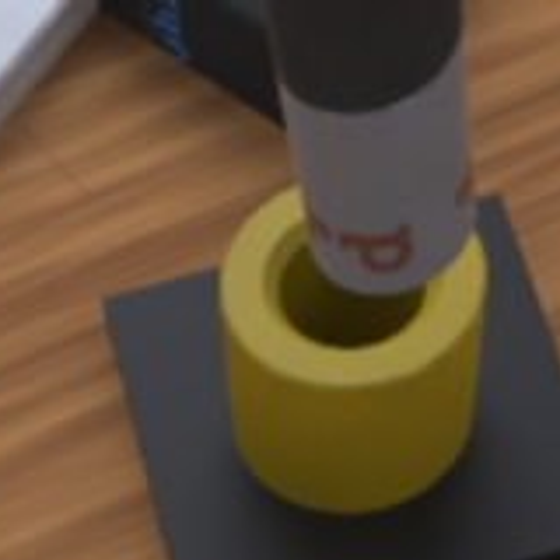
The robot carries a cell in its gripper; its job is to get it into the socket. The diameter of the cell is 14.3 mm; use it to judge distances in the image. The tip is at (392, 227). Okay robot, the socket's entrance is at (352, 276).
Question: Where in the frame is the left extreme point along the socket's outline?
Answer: (277, 279)
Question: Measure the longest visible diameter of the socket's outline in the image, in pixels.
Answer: 151
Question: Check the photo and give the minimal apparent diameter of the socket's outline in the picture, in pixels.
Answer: 122
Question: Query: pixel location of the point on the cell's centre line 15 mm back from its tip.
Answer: (373, 85)
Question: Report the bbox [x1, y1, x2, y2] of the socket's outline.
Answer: [277, 215, 427, 338]
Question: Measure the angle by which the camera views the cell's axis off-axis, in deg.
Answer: 41.8
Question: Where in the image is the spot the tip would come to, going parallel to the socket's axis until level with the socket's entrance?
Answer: (387, 354)
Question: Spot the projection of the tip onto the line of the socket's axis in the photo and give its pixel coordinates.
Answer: (352, 142)
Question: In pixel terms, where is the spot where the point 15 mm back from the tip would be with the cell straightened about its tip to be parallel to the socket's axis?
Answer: (397, 76)
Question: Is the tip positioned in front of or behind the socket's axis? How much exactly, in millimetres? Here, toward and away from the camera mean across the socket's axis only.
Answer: 9 mm in front
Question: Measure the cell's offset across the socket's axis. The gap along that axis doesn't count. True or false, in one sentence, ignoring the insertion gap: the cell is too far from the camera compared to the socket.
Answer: False, it is not too far from the camera.
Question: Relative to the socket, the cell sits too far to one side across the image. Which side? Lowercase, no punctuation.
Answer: right
